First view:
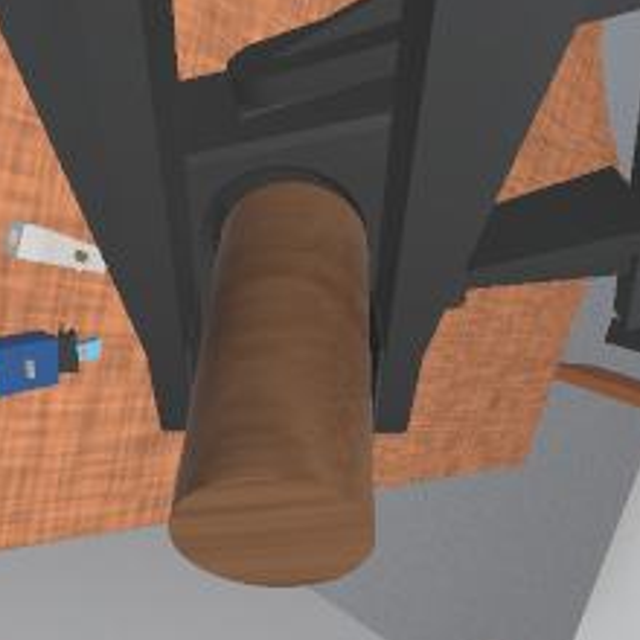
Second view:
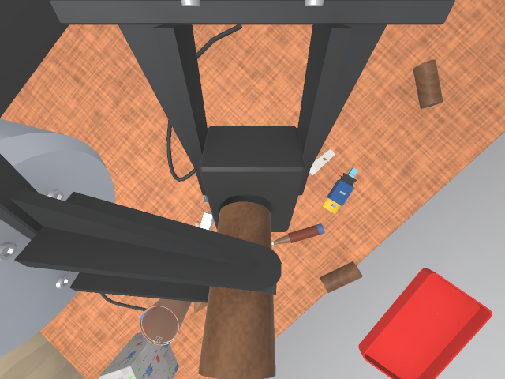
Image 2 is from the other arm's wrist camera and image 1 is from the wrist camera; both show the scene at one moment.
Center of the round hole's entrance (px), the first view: [283, 240]
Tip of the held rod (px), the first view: [293, 246]
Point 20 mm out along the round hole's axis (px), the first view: [282, 316]
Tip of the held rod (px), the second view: [245, 215]
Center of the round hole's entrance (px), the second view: [247, 211]
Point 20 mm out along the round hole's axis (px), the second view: [246, 249]
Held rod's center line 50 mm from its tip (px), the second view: [239, 339]
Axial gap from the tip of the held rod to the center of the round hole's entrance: 3.4 mm
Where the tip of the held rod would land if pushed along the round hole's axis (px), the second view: [245, 209]
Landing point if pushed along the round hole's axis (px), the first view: [293, 234]
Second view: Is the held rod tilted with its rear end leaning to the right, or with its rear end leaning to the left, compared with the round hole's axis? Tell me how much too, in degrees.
Left, 1.3°
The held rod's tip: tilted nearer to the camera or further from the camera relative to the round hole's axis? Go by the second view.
Nearer
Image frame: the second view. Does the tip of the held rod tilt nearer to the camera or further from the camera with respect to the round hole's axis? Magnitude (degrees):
Nearer, 2.6°
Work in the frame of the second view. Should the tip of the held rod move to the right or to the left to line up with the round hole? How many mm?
Right, 0.9 mm
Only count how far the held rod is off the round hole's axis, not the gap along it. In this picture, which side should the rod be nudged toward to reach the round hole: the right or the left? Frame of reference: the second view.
It should be nudged toward the right.
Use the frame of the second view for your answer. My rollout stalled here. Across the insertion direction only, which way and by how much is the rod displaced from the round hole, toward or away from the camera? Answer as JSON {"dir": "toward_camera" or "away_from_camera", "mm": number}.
{"dir": "toward_camera", "mm": 2.1}
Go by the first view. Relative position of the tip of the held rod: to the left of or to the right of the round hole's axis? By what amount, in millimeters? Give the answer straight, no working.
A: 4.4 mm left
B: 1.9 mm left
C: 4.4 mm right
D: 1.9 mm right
D
